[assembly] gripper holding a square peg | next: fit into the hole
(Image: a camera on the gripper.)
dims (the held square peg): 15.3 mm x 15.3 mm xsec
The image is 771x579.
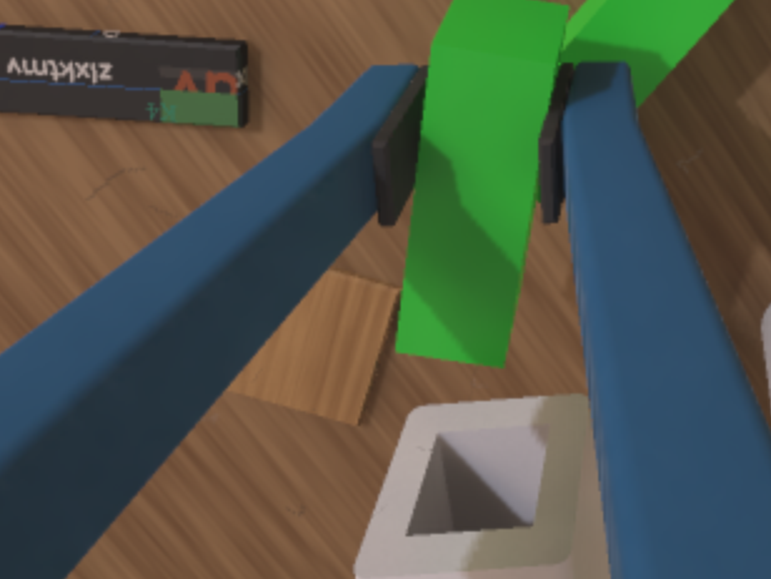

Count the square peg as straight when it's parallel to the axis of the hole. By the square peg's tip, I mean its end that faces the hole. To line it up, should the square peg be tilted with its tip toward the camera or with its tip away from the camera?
Tilt it 12° with its tip toward the camera.
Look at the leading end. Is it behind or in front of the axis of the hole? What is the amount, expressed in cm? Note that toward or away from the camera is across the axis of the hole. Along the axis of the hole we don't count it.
1.41 cm behind
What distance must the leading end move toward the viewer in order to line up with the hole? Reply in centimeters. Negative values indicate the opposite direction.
1.41
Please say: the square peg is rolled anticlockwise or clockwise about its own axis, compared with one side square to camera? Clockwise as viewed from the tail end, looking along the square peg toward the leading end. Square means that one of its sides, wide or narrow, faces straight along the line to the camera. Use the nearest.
clockwise
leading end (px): (461, 317)
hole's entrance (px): (482, 476)
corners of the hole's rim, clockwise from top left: (437, 432), (550, 423), (533, 526), (405, 536)
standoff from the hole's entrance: 1.45 cm
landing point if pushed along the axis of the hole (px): (475, 401)
